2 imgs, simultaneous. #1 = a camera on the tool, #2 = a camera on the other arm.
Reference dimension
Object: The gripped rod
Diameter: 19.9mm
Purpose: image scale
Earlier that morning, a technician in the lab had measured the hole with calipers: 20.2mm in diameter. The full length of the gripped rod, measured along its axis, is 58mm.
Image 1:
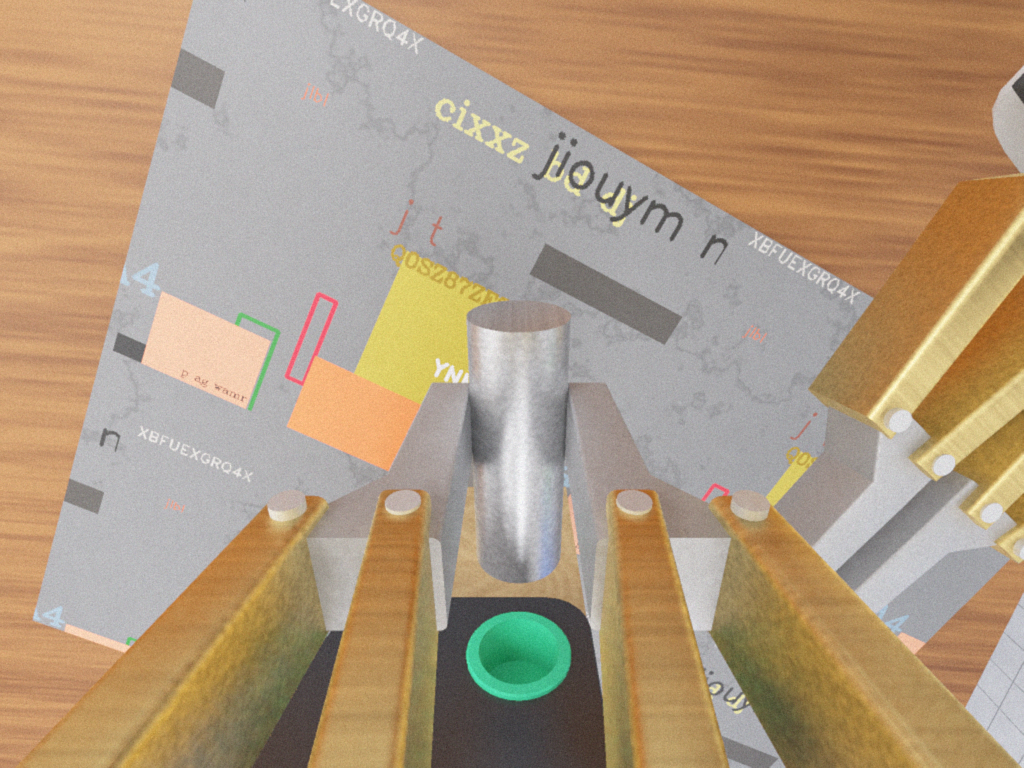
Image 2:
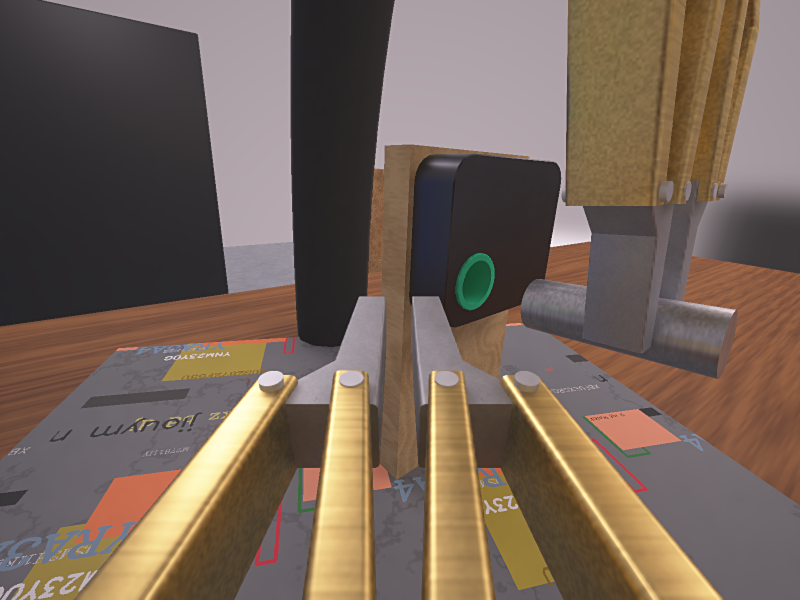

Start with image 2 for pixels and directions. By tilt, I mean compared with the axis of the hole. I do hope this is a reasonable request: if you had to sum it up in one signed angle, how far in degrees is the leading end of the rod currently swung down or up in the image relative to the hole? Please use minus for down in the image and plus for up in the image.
-4.7°
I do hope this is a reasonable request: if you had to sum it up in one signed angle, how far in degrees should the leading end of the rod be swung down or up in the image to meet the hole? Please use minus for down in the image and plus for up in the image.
+4.7°
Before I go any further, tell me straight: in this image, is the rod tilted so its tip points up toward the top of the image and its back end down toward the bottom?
No
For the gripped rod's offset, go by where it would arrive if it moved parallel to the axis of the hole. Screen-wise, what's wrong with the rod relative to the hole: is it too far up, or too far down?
It's too far down on the screen.
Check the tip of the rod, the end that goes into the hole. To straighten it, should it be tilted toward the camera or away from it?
Toward the camera
